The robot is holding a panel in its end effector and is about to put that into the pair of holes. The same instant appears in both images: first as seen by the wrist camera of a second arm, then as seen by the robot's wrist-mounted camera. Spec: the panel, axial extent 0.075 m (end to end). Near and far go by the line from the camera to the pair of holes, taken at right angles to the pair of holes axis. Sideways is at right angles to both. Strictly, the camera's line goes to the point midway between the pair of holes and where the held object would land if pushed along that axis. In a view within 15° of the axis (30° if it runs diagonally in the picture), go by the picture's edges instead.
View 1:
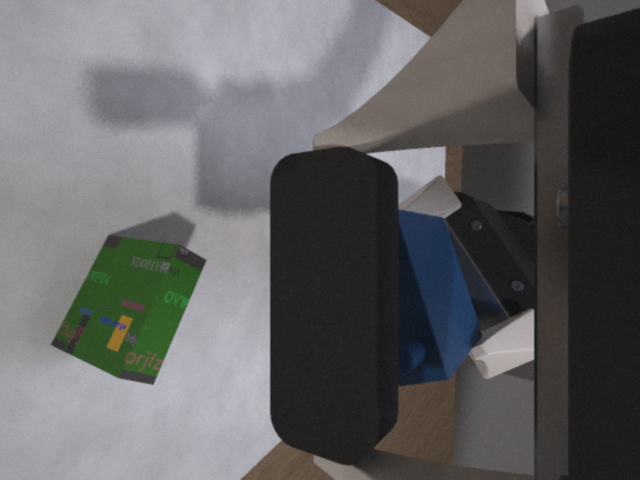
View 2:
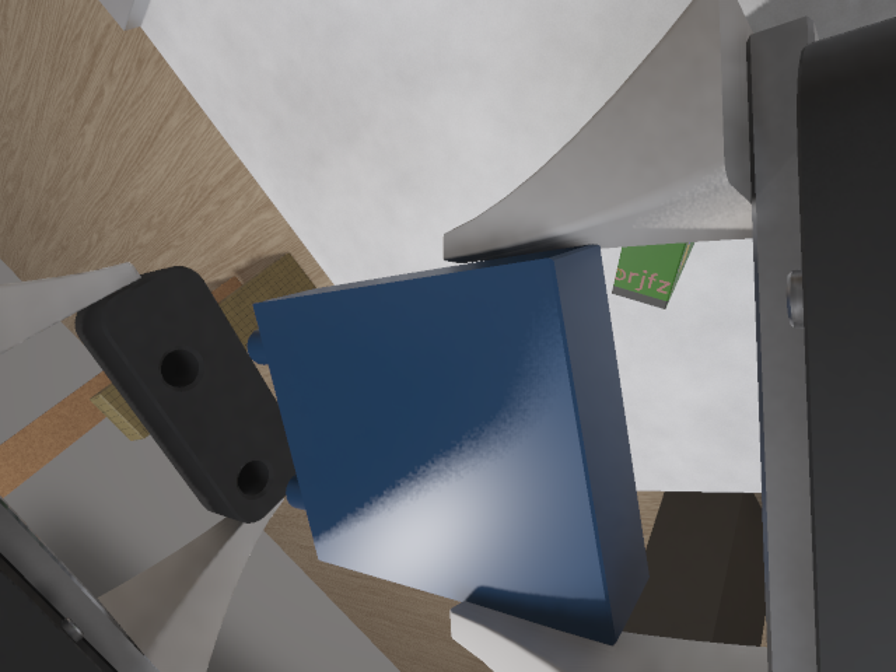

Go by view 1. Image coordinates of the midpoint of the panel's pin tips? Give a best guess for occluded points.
(382, 303)

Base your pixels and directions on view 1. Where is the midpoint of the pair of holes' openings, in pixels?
(363, 316)

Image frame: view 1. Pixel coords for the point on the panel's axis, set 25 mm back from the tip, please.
(409, 292)

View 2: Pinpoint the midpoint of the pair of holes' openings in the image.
(220, 426)

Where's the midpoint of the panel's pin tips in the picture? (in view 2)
(281, 419)

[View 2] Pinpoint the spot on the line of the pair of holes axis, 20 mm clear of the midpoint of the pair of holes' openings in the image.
(268, 432)

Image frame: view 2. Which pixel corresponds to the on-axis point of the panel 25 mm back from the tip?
(359, 424)

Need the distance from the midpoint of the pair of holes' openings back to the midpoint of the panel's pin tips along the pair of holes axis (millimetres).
19.8

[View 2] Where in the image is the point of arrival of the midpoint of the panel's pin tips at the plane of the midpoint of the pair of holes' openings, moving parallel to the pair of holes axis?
(233, 414)

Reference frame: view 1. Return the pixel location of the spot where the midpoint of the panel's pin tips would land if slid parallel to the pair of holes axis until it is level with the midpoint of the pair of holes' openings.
(349, 313)

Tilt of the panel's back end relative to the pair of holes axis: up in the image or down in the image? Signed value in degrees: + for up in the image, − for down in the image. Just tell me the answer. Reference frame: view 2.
2

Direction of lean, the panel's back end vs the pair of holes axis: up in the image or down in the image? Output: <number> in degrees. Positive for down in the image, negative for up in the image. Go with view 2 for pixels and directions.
-2

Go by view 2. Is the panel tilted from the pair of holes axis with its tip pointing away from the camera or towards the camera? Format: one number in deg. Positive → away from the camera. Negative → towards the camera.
-1

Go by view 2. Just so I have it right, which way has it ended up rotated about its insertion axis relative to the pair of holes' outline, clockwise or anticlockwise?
Clockwise

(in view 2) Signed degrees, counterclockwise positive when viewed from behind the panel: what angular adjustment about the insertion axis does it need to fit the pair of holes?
+18

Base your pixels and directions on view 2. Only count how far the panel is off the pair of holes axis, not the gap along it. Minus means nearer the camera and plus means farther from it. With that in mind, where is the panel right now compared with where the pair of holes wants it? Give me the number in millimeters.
+2.7 mm

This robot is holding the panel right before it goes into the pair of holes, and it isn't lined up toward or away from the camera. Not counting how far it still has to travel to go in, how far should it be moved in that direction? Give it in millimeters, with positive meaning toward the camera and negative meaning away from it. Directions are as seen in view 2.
+2.7 mm

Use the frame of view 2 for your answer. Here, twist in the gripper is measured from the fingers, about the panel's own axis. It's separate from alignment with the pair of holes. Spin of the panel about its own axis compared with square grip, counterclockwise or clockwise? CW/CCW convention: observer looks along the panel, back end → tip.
counterclockwise
